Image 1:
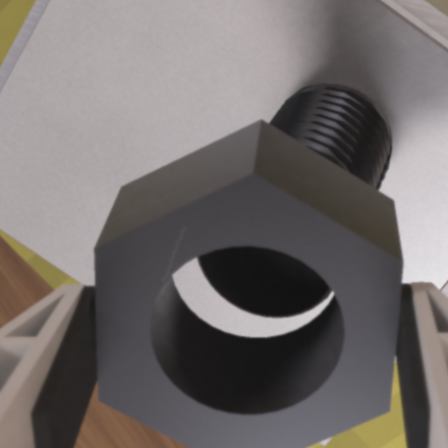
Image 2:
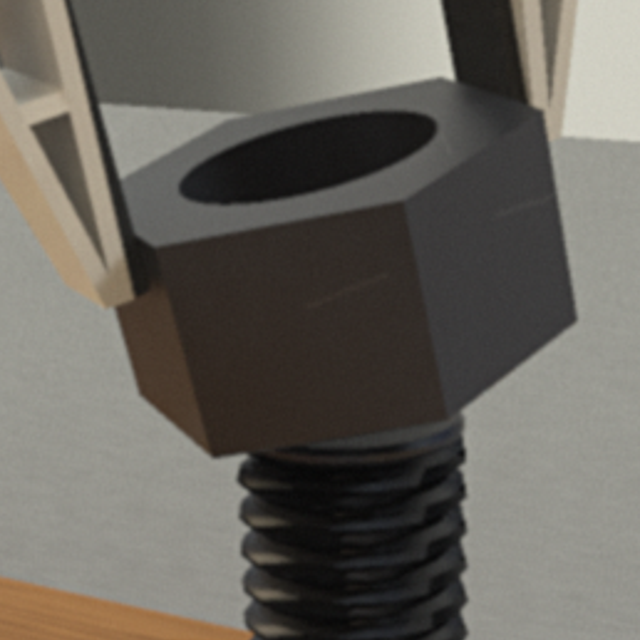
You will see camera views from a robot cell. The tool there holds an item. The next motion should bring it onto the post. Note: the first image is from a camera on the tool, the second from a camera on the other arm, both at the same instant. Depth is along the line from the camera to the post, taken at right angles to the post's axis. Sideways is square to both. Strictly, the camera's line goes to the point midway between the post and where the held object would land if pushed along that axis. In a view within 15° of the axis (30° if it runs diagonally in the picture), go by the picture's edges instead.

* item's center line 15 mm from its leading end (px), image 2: x=320, y=212
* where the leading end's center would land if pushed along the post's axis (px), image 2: x=355, y=418
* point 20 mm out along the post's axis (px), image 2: x=344, y=210
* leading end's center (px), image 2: x=353, y=361
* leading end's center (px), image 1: x=256, y=262
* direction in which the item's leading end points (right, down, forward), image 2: [0.23, 0.82, 0.53]
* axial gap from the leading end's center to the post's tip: 0.6 cm
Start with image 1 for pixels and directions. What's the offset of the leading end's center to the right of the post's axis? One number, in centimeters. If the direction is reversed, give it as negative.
-0.1
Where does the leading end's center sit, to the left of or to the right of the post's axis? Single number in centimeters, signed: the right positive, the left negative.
-0.1
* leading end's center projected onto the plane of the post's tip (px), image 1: x=266, y=246
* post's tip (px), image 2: x=349, y=415
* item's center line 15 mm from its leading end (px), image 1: x=250, y=312
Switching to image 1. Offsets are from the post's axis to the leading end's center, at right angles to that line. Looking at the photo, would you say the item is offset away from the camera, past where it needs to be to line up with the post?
No
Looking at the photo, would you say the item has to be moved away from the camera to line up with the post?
Yes
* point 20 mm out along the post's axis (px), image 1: x=228, y=316
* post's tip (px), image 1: x=266, y=252
